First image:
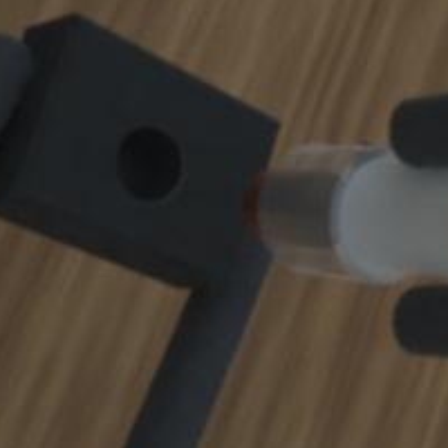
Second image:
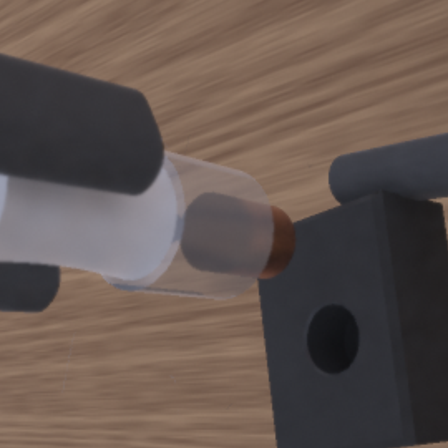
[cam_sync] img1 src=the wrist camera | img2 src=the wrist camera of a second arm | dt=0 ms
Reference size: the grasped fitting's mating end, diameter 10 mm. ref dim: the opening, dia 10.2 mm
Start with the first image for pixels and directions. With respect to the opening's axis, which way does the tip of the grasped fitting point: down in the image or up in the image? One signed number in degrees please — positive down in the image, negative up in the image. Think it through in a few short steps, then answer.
Tip at (272, 205)
30 mm back along its center line: (419, 219)
If it were straight, that would be at (425, 198)
The difference has a component of 20.8 px down in the image
At about 8.51 px/mm, that's 20.8 / 8.51 = 2.4 mm
Its back end leans asin(2.4 / 30) = 5° that way, so its tip points up in the image
So: -5
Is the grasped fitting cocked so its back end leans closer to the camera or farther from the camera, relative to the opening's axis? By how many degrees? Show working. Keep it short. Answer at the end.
If it were straight, the grasped fitting would be seen about 37° from end-on
It's seen about 35° from end-on
Its back end leans 37 - 35 = 2° closer to the camera, so its tip points farther from the camera
So: 2° closer
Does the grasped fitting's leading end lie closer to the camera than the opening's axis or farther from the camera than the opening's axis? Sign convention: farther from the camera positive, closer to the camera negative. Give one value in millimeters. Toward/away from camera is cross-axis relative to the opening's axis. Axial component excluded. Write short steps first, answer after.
The first image: tip at (272, 205), opening at (151, 163)
The second image: tip at (268, 242), opening at (330, 339)
Let g be the gap along the axis, d the offset away from the first image's camera, and s the offset downward in the first image
s ≈ 6.8 mm
In the first image it looks 15.4 mm out along the axis: 0.52 g + 0.86 d - 0.03 s = 15.4
In the second image it looks -13.0 mm across the axis (down is positive): -0.81 d - 0.59 s = -13.0
Solving: g = 11.7 mm, d = 11.1 mm
So: 11.1
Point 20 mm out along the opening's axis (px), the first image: (235, 155)
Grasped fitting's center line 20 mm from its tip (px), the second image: (158, 222)
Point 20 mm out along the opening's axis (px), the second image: (227, 337)
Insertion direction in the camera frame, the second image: [0.66, 0.02, 0.75]
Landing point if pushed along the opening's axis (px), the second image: (326, 250)
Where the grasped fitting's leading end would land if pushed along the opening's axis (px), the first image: (223, 207)
